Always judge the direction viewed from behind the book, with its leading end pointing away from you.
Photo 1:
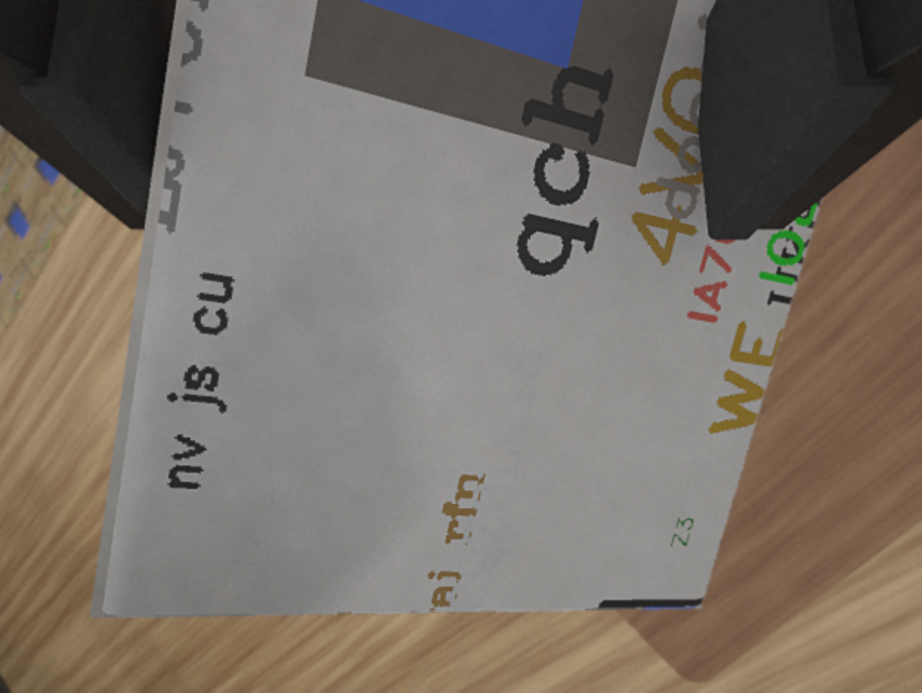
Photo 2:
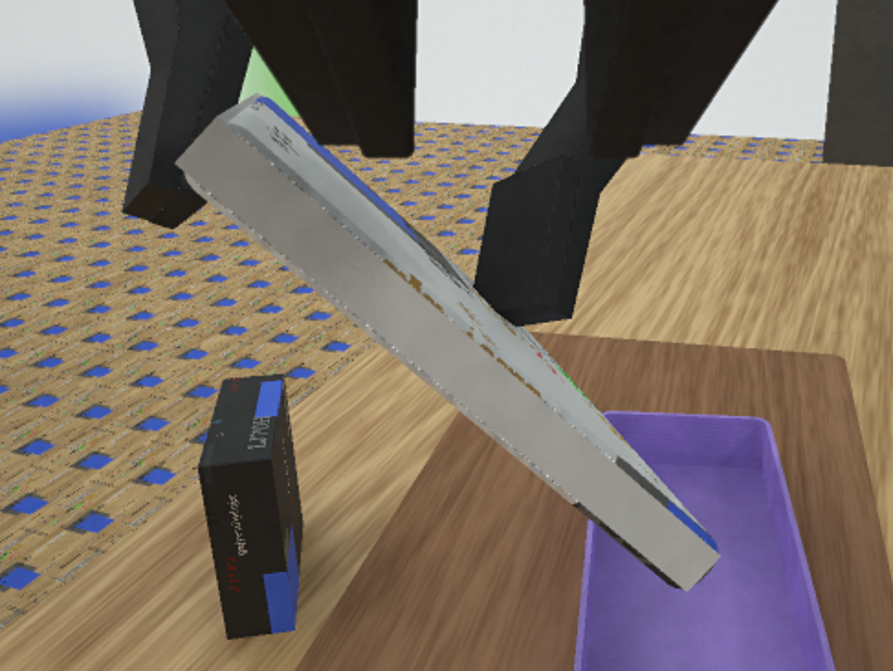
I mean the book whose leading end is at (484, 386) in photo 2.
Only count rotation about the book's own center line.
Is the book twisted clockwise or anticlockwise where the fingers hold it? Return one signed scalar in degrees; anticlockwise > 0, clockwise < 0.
21
